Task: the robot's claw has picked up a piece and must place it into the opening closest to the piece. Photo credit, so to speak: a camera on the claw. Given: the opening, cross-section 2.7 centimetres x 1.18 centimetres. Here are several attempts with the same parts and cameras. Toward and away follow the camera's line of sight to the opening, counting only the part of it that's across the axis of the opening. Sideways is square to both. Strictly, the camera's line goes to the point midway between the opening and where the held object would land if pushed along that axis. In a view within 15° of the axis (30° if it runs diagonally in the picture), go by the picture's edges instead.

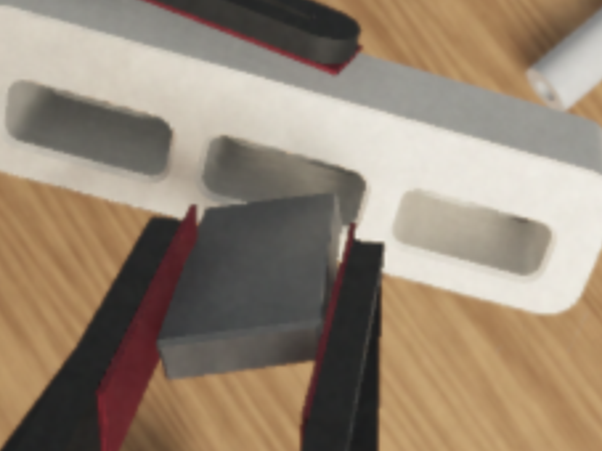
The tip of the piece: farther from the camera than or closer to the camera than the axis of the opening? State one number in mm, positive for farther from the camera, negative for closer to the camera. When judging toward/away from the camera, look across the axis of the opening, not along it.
+2.9
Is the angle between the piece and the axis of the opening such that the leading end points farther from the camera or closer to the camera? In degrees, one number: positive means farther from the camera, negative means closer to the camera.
+6
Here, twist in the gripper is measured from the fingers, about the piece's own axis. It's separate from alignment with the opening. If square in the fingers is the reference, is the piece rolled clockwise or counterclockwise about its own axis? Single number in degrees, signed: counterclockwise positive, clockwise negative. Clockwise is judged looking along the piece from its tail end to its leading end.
+13
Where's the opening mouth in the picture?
(283, 185)
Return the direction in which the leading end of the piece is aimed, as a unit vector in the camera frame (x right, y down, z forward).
[-0.07, -0.40, 0.91]

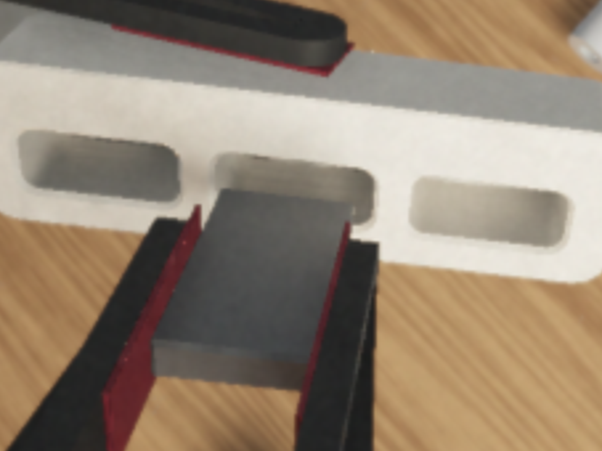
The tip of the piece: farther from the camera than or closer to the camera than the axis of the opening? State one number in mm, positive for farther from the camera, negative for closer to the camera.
0.0
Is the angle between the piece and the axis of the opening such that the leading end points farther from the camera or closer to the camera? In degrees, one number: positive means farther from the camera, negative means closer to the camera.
0
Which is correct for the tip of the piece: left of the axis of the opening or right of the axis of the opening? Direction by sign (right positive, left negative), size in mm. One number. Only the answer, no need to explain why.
0.0
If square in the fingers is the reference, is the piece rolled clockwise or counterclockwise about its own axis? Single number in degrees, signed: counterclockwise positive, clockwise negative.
0
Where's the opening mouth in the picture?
(293, 192)
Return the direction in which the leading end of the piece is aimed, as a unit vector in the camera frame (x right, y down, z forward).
[0.03, -0.49, 0.87]
